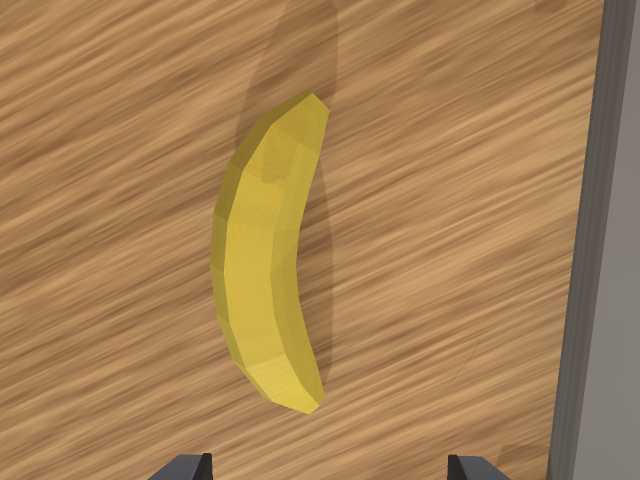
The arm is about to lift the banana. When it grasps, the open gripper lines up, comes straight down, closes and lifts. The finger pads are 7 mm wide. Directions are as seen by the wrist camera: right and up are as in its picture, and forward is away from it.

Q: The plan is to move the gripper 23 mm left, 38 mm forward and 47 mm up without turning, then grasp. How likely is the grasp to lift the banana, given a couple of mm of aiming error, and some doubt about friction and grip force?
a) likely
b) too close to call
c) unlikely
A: a

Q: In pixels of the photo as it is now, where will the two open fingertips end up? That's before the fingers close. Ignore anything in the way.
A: [165, 266] and [344, 266]

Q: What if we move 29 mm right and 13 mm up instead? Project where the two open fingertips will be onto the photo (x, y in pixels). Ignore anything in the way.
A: [331, 412] and [567, 413]

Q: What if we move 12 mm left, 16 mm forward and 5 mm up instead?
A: [182, 422] and [390, 423]
